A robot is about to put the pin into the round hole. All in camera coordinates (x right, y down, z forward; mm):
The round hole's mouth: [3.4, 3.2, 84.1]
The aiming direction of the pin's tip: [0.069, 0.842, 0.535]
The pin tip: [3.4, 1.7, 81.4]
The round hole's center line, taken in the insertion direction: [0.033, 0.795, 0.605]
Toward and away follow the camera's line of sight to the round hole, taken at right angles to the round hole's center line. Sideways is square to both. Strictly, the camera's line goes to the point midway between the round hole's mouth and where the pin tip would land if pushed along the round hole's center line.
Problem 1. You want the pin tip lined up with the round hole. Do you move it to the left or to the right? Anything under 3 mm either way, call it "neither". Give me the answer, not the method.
neither

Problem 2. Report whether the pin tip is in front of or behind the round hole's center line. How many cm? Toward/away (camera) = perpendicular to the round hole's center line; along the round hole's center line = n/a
In front, 0.1 cm

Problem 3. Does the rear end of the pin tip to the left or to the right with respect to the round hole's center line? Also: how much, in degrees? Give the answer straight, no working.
Left, 2.2°

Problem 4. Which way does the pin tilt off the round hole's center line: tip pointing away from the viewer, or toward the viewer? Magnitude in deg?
Toward, 4.8°
